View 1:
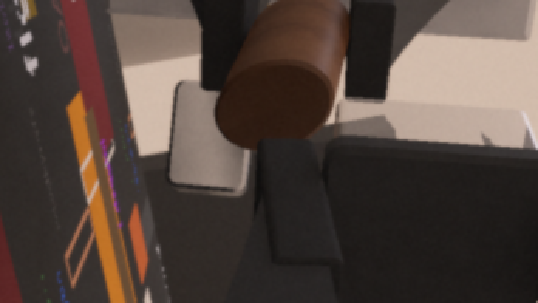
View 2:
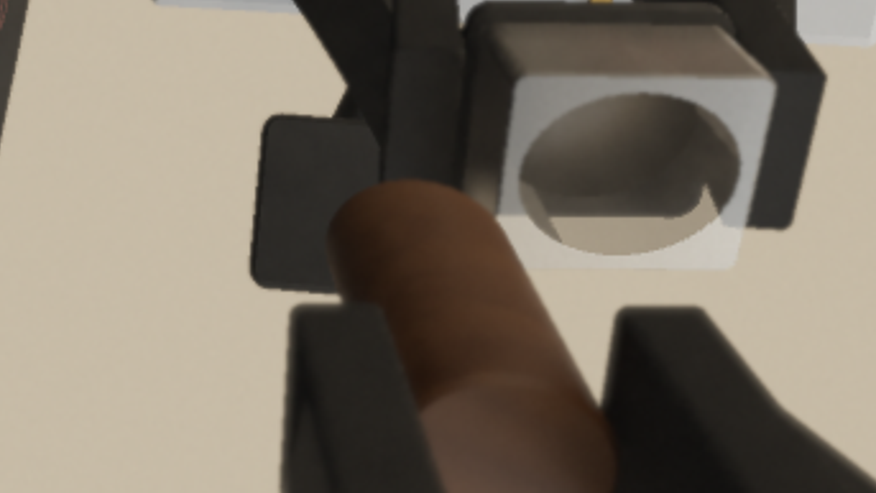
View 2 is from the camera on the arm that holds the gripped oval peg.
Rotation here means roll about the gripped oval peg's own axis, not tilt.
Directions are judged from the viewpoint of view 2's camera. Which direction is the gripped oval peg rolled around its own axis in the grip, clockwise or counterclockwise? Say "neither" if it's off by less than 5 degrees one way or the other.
Clockwise
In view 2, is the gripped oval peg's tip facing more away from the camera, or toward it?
Away
